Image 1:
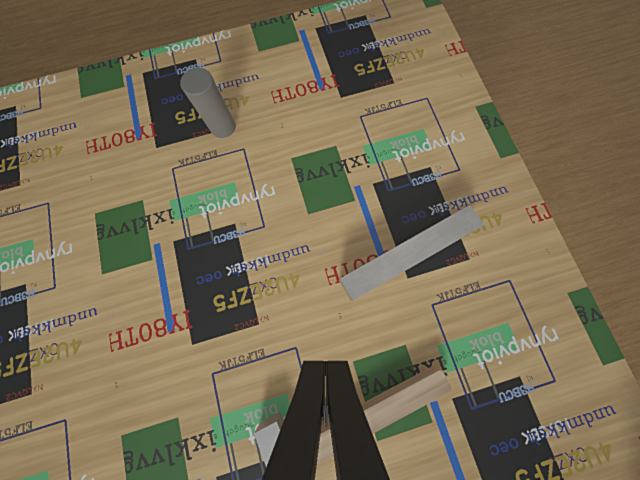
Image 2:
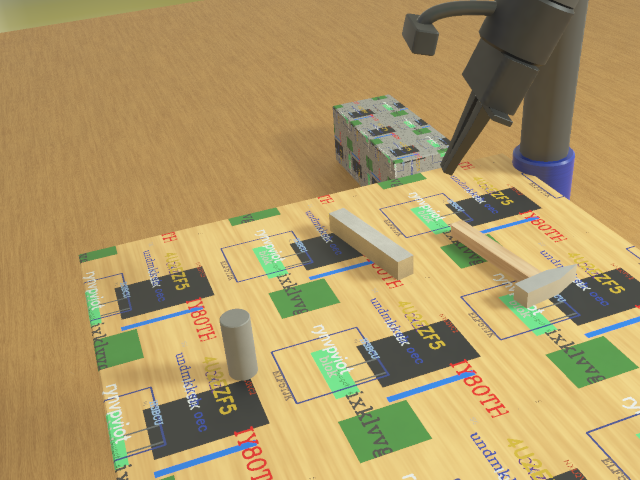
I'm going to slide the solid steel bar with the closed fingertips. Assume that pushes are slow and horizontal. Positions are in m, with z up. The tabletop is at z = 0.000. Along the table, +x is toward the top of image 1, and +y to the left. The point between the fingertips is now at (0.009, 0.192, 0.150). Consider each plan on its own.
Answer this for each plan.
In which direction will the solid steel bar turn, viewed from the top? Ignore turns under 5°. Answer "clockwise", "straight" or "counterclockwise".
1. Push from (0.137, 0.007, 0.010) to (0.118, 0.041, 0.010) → straight
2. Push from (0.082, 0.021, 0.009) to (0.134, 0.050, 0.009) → counterclockwise
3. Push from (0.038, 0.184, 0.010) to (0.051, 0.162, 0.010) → straight
